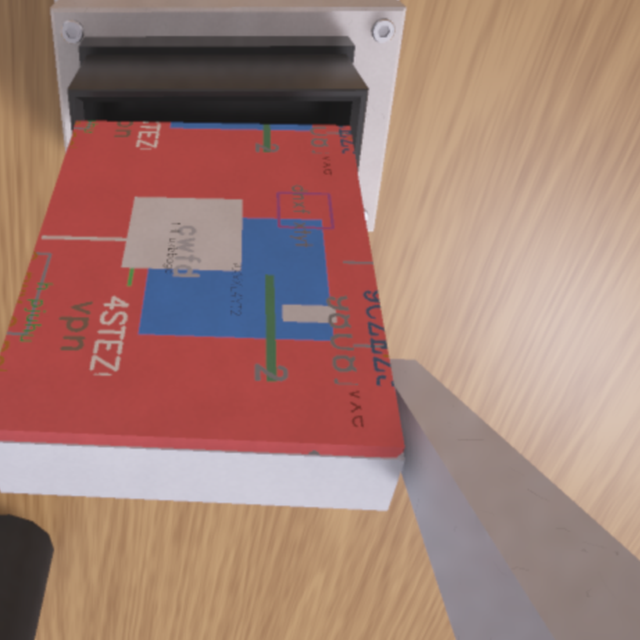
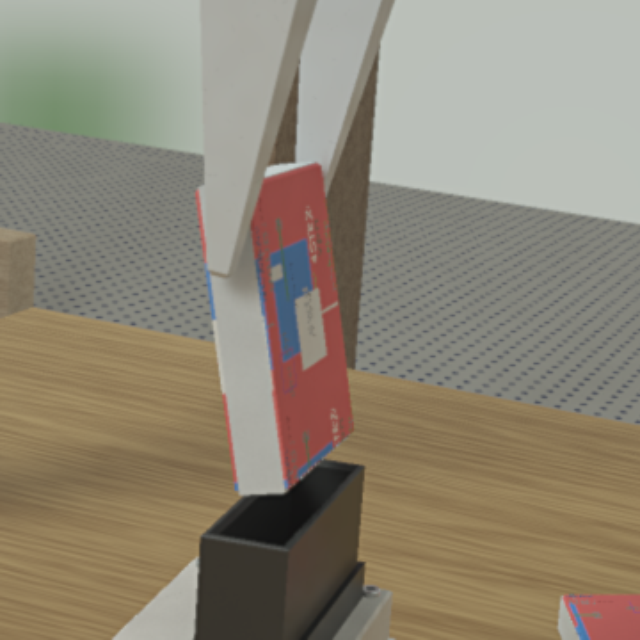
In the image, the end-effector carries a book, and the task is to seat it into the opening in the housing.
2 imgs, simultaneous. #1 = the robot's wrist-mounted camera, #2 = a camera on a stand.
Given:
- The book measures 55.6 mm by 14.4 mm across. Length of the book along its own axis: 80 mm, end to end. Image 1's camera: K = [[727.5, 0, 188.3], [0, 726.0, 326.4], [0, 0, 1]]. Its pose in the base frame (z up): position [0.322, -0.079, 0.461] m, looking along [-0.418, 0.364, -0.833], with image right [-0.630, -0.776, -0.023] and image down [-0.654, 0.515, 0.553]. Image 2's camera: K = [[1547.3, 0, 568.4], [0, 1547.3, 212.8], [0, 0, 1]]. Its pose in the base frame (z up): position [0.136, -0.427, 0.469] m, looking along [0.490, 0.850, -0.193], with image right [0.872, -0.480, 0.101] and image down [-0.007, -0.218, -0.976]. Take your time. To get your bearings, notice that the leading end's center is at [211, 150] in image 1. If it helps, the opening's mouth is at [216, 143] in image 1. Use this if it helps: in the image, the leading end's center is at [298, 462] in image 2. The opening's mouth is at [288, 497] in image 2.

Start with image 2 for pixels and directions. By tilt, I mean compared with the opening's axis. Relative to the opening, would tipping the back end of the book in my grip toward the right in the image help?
Yes
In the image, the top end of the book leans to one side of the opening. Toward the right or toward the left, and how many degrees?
Toward the left, 11°
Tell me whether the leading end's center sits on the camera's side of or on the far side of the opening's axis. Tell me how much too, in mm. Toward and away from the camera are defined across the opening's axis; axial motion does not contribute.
Far side, 0.5 mm
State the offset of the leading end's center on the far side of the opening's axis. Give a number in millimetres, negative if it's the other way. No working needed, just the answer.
0.5
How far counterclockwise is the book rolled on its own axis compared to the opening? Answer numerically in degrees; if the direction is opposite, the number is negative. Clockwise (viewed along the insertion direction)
0
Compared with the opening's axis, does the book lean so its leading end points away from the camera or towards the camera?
Towards
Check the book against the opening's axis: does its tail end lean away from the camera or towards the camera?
Away
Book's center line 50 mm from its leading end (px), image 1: [198, 318]
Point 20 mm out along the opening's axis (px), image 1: [217, 177]
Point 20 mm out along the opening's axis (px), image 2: [293, 428]
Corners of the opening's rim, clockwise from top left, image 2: [215, 532], [294, 457], [352, 466], [281, 543]
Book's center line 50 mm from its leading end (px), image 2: [275, 283]
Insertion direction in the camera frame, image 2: [-0.10, 0.98, 0.19]
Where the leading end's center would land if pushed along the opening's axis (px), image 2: [296, 497]
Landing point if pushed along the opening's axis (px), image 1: [211, 134]
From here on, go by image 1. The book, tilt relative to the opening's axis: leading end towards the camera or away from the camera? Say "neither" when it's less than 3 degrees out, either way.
Towards
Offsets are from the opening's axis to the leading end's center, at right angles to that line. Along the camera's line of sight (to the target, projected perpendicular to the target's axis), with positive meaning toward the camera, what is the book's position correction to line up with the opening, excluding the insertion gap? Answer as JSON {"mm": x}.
{"mm": -1.9}
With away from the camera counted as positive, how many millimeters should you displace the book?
1.9 mm
